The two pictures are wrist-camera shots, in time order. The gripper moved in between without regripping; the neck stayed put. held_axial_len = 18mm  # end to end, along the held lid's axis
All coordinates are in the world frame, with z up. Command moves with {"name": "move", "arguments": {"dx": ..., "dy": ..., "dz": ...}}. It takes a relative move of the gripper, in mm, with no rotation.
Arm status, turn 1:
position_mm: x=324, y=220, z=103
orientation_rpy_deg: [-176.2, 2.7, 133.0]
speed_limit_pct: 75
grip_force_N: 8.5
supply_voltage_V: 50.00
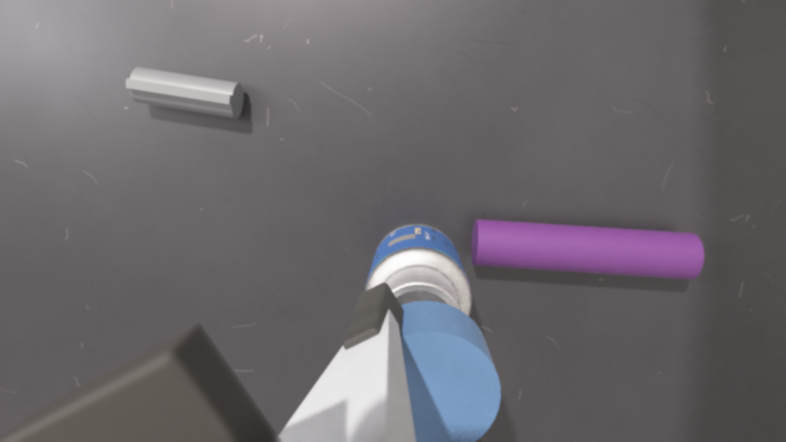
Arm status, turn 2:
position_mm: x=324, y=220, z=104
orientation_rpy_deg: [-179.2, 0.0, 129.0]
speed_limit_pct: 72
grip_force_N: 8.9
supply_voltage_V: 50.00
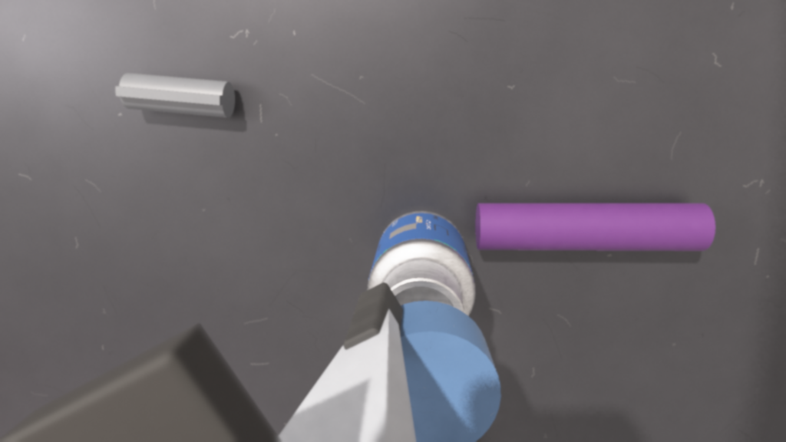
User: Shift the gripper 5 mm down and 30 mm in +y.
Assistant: {"name": "move", "arguments": {"dx": 0, "dy": 30, "dz": -5}}
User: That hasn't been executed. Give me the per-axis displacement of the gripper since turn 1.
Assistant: x=0, y=0, z=1
